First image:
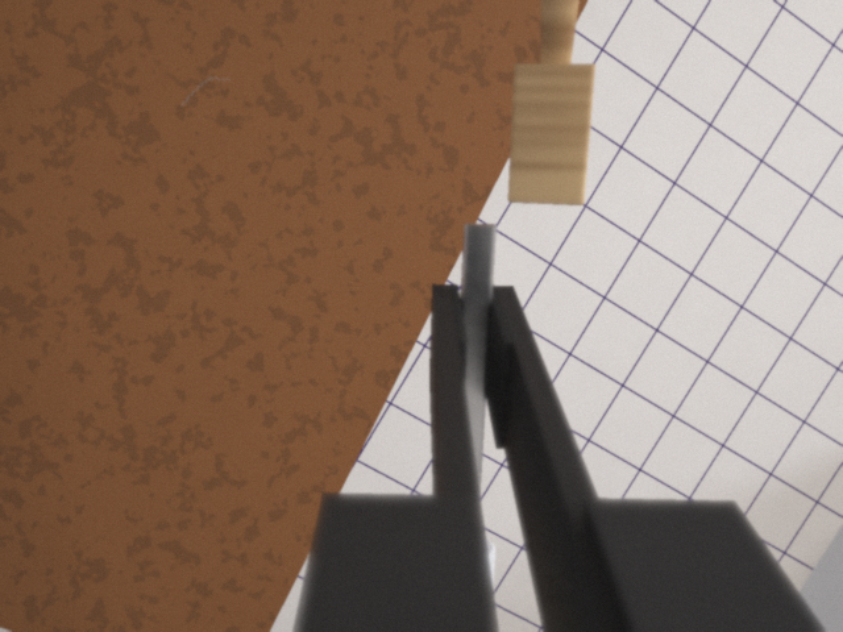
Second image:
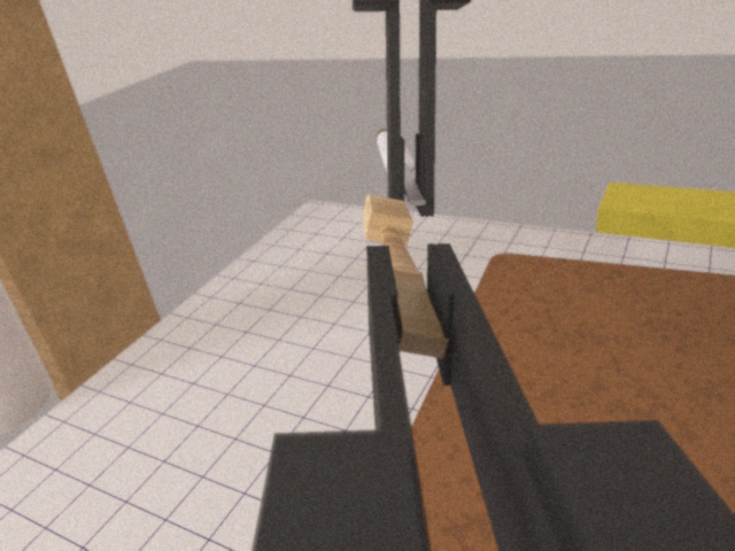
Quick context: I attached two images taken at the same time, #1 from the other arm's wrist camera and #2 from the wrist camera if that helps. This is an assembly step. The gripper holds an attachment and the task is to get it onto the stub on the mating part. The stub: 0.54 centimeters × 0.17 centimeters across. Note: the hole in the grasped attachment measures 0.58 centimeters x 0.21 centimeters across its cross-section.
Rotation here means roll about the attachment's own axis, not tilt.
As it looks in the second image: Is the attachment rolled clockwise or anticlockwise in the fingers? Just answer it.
clockwise
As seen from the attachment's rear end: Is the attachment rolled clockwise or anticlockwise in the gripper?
clockwise
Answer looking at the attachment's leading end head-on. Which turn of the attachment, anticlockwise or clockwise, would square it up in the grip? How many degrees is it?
clockwise, 14°
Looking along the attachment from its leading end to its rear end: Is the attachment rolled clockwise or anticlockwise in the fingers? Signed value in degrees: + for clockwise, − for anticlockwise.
-14
